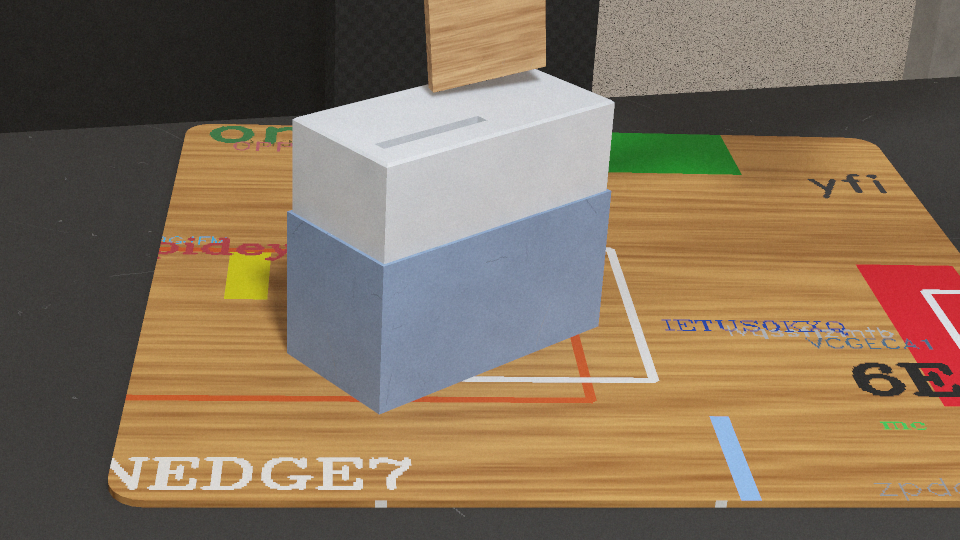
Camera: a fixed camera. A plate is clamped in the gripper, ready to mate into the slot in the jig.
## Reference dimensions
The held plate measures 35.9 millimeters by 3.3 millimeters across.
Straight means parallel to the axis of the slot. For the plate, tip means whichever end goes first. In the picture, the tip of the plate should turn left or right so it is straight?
left

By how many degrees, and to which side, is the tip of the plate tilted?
5° to the right

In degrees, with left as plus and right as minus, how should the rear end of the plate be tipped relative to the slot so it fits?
-5°

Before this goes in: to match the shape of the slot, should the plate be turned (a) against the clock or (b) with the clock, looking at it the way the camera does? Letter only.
a

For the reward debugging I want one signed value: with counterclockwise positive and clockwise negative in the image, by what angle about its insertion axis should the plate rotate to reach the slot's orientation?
17°

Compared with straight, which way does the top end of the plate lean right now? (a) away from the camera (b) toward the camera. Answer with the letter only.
b

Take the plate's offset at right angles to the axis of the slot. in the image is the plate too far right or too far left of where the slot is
too far right

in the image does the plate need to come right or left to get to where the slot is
left

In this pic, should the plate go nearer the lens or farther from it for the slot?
Nearer
